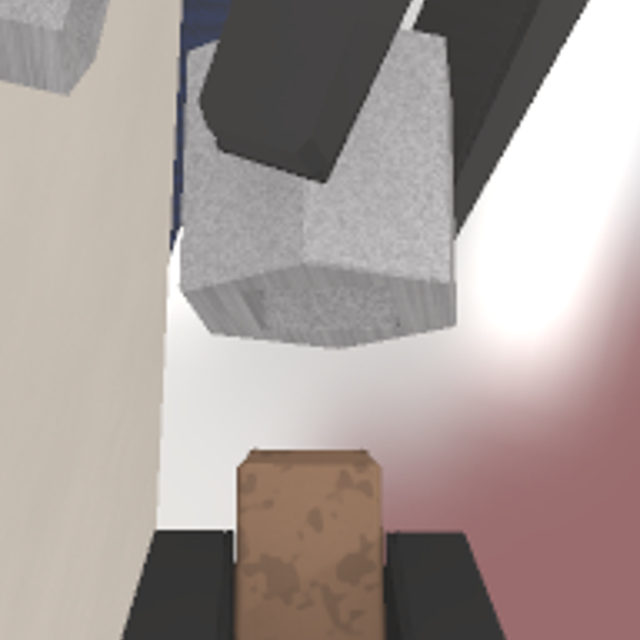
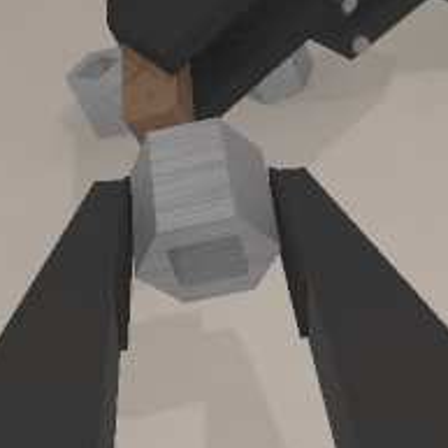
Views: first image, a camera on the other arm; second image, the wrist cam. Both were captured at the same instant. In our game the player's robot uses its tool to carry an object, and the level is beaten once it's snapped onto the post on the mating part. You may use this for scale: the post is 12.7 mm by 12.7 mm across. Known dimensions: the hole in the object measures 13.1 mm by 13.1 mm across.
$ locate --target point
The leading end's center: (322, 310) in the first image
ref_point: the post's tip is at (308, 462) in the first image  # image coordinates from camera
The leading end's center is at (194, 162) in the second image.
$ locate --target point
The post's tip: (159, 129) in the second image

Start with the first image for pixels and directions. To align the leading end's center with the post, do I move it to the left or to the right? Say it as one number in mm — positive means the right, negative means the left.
-1.4
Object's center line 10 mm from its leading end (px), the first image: (323, 206)

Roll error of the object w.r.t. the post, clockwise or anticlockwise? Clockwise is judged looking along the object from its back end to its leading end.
Clockwise
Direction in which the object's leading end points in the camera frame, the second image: [-0.09, -0.66, 0.74]
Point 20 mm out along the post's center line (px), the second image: (162, 207)
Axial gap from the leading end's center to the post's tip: 12.2 mm
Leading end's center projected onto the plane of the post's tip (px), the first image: (323, 441)

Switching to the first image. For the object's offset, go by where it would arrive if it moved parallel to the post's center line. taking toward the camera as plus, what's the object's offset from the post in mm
+7.5 mm
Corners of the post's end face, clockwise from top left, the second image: (126, 120), (173, 107), (190, 137), (145, 150)
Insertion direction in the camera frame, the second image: [-0.04, -0.69, 0.73]

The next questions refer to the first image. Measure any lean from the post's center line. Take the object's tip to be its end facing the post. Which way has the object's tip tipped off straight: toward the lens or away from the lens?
Away from the lens, by 3°.

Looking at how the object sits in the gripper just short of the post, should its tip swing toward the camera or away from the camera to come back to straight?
Its tip should swing 3° toward the camera.
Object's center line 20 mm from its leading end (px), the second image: (206, 246)
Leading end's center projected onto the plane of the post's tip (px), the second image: (190, 116)
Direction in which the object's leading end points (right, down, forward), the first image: [-0.01, 0.95, -0.33]

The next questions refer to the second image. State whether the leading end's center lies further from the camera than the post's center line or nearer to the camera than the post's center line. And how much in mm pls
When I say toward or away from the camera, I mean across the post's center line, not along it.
Nearer, 3.5 mm

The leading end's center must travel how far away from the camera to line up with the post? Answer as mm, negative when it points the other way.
3.5
